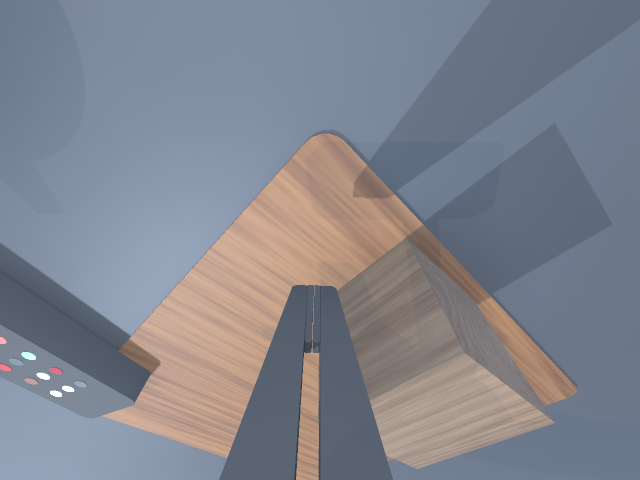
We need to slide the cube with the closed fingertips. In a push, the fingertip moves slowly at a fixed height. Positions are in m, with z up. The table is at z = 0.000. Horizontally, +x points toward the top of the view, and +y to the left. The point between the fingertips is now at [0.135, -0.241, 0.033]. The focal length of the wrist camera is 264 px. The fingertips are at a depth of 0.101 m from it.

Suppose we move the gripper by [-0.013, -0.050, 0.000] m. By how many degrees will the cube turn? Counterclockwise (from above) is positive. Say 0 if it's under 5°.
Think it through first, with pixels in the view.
The push goes from [314, 290] to [437, 315].
In the view, it goes mostly right.
The center of mass is at [411, 350]. Projected to the push's height, it's at [413, 355].
The push's line passes above the center of mass.
Pushing right, above the center of mass, turns it clockwise.
Answer: -32

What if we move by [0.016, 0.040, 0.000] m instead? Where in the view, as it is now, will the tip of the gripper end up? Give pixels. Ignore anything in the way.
[200, 254]

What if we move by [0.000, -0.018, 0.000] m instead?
[362, 290]

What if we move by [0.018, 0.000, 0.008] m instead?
[312, 264]

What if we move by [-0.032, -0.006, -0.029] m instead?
[327, 297]

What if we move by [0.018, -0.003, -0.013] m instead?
[322, 232]
